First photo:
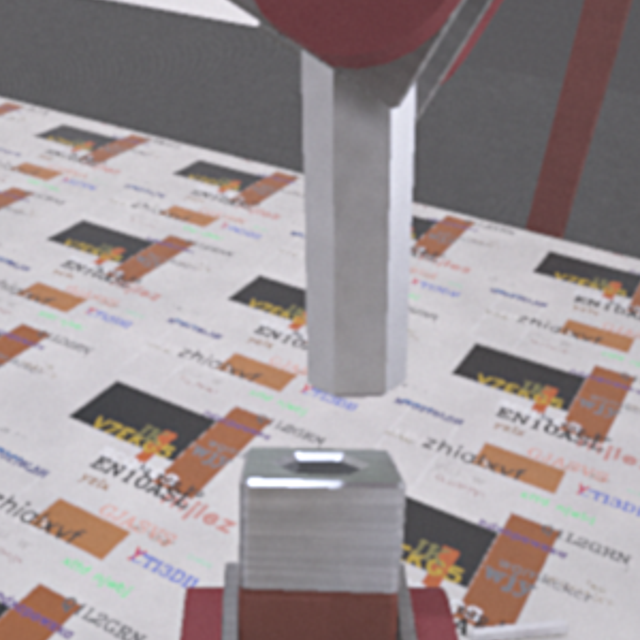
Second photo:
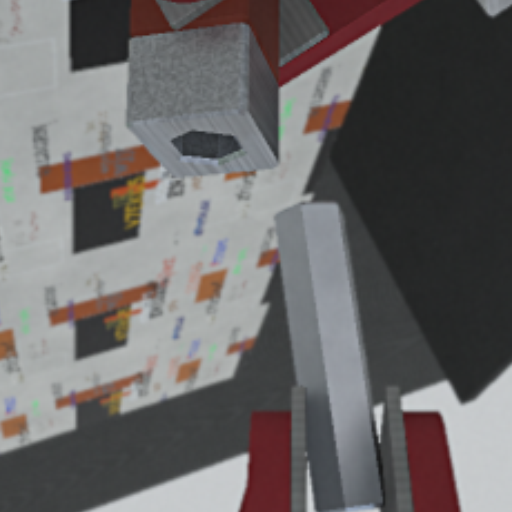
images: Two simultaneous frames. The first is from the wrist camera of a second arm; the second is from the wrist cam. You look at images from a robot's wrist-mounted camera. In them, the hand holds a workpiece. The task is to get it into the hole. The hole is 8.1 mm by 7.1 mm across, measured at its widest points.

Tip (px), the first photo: [356, 386]
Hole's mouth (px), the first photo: [320, 463]
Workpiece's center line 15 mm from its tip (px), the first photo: [358, 178]
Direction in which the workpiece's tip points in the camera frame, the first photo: [0.04, 0.92, 0.40]
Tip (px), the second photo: [308, 211]
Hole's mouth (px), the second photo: [206, 148]
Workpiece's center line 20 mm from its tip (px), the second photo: [336, 404]
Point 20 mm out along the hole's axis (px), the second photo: [202, 326]
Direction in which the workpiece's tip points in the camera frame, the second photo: [-0.13, -0.97, 0.20]
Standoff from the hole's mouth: 9.1 mm
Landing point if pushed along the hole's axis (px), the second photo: [308, 129]
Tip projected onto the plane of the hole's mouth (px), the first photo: [351, 500]
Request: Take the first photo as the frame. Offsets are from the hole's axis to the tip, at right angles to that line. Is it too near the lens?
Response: Yes
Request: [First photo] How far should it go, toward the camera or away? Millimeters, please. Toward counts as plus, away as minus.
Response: -11.7 mm
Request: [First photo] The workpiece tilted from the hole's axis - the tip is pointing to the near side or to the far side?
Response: Far side
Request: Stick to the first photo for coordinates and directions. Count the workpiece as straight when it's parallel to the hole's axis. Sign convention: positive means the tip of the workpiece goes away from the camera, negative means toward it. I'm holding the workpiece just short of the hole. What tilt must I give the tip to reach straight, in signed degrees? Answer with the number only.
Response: -7
